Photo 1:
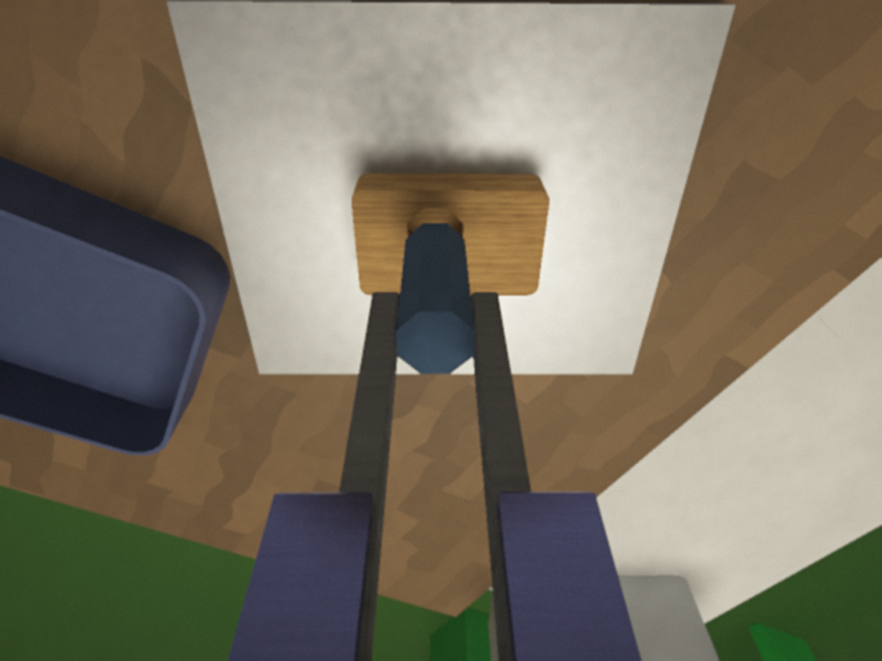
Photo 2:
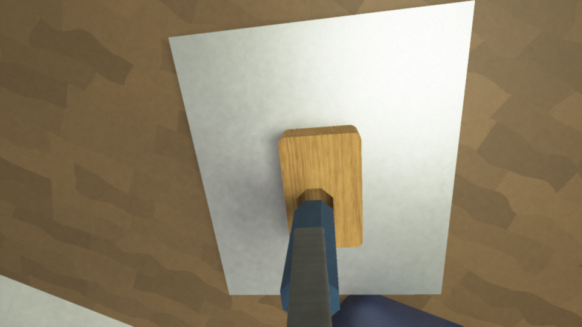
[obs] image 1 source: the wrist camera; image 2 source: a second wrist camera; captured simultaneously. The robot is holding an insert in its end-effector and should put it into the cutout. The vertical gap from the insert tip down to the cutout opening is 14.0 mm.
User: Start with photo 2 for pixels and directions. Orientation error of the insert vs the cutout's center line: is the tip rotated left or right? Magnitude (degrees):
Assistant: 0°

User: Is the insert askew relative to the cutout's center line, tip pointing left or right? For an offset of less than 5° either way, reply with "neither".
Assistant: neither

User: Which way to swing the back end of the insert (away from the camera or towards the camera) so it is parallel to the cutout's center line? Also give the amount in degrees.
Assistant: 0°
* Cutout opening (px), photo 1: (435, 234)
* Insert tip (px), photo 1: (435, 250)
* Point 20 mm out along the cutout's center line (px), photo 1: (435, 258)
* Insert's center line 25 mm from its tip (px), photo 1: (435, 284)
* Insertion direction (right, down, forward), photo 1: [-0.01, -0.58, 0.82]
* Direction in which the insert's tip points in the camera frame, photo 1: [-0.01, -0.58, 0.82]
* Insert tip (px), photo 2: (314, 217)
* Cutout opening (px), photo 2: (315, 205)
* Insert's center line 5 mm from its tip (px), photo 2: (314, 222)
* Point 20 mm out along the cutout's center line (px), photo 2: (314, 223)
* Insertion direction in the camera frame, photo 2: [0.09, -0.37, 0.92]
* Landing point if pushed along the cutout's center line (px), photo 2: (315, 205)
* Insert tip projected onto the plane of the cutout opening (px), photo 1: (435, 234)
